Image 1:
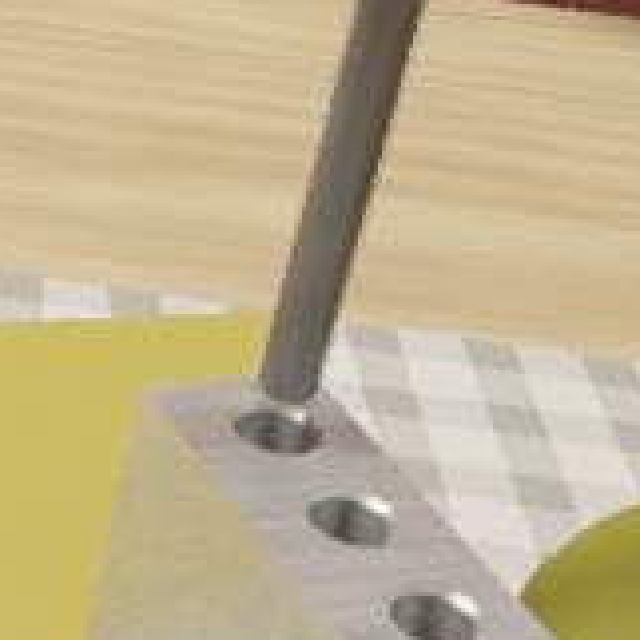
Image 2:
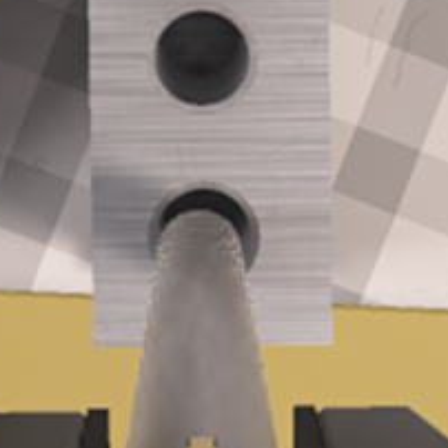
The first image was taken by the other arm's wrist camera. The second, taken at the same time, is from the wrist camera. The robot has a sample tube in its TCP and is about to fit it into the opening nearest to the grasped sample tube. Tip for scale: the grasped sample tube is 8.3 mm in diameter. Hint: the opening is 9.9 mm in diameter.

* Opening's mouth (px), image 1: x=275, y=428
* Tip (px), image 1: x=284, y=395
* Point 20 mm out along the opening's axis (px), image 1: x=310, y=289
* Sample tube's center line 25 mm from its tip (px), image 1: x=331, y=221
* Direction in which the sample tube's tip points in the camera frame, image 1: [-0.12, 0.89, 0.45]
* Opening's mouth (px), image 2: x=204, y=237
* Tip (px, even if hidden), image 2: x=199, y=250
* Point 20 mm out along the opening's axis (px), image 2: x=205, y=274
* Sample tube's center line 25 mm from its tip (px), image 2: x=200, y=294
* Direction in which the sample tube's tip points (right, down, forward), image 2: [-0.01, 0.01, 1.00]
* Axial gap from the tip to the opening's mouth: 4.4 mm
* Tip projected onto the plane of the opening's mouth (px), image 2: x=199, y=243
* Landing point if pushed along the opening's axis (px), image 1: x=276, y=425
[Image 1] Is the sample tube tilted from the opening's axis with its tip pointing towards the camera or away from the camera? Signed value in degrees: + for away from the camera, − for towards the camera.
1
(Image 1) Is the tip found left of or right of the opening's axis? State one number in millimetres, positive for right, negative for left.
0.0
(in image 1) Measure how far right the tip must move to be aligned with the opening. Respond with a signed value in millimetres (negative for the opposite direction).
0.0
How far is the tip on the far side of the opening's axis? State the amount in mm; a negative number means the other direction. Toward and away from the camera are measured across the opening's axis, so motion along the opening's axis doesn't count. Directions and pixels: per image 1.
0.8
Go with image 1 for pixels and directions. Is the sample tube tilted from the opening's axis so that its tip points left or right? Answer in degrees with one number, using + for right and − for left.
-1
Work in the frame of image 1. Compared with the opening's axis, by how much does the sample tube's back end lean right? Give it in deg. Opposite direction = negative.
1
